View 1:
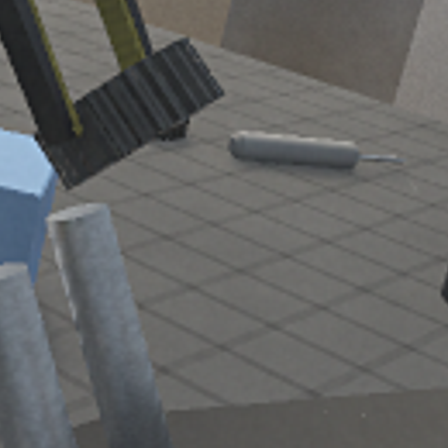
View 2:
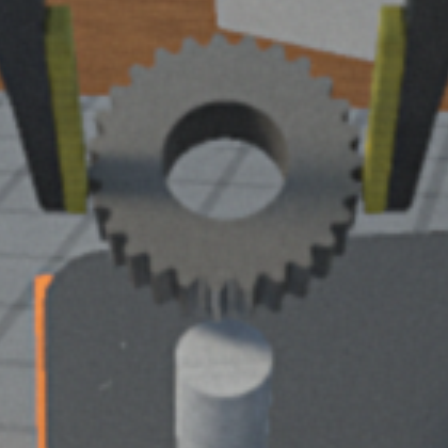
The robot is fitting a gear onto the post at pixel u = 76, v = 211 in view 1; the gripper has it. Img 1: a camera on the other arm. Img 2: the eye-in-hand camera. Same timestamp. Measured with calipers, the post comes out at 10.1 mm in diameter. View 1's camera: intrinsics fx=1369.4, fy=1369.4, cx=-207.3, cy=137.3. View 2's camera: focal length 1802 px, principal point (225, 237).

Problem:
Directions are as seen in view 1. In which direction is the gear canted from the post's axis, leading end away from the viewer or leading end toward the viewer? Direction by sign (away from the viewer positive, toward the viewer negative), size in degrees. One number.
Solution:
-9.7
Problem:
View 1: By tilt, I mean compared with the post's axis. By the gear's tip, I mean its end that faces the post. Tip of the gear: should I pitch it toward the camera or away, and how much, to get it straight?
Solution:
Away, 9.7°
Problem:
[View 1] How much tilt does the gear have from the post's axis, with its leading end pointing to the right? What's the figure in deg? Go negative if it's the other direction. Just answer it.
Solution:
17.5
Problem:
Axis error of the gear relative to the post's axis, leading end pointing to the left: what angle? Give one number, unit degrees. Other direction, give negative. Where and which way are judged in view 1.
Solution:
-17.5
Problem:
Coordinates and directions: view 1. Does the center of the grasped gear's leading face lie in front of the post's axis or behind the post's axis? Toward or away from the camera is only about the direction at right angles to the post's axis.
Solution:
In front
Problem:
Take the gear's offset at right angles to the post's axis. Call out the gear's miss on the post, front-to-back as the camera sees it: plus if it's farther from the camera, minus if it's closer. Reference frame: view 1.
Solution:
-6 mm
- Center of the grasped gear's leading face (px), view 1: (145, 143)
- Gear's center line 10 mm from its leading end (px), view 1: (110, 89)
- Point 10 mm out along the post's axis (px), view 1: (60, 152)
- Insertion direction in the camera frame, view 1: [0.28, 0.96, 0.07]
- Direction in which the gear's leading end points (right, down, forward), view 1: [0.51, 0.84, -0.16]
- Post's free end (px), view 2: (223, 356)
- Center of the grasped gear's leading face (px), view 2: (225, 195)
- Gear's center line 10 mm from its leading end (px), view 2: (225, 160)
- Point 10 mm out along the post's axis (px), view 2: (225, 298)
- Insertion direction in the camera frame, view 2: [-0.01, 0.64, 0.77]
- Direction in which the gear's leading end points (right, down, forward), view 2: [0.00, 0.34, 0.94]
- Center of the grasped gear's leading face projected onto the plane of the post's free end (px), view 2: (224, 248)
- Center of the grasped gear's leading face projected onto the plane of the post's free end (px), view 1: (160, 198)
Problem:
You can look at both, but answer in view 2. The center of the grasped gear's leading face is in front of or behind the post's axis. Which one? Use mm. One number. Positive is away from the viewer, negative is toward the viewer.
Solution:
15
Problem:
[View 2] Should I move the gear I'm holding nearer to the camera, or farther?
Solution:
I should move it nearer.
